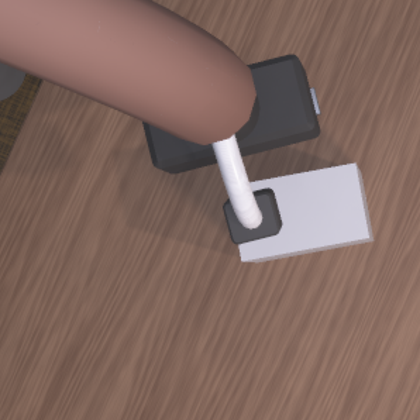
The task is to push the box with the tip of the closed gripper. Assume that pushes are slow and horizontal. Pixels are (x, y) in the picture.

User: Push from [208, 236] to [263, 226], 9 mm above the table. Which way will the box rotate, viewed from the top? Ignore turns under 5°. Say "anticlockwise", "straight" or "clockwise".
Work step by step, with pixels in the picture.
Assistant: In the picture, it goes mostly right.
The center of mass is at [304, 215]. Projected to the push's height, it's at [308, 217].
The push's line passes through the center of mass.
Pushing right, through the center of mass, slides it with almost no turn.
Answer: straight
